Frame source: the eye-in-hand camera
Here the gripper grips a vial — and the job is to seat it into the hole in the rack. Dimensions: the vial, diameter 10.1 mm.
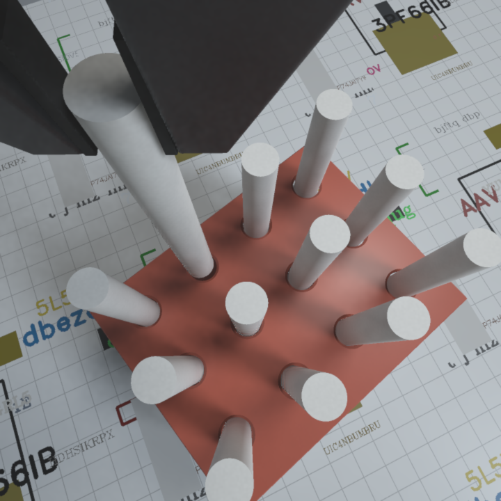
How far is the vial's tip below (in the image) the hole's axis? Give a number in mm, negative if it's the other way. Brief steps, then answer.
Lower end at [199, 264], hole at [202, 266]
Gap along the axis ≈ 7.8 mm
Pushed straight in, it lands at [202, 269]
Its miss has a component of 2.9 px down in the image
Scale that way ≈ 2.55 px/mm
Offset = 2.9 / 2.55 = 1.1 mm
Answer: 1.1
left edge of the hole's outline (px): [188, 266]
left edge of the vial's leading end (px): [187, 264]
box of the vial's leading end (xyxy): [187, 252, 212, 277]
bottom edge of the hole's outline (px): [202, 280]
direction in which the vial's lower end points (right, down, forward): [-0.01, 0.27, 0.96]
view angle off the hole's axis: 15 degrees
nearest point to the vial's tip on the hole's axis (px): [199, 261]
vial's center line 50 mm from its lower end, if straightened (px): [172, 213]
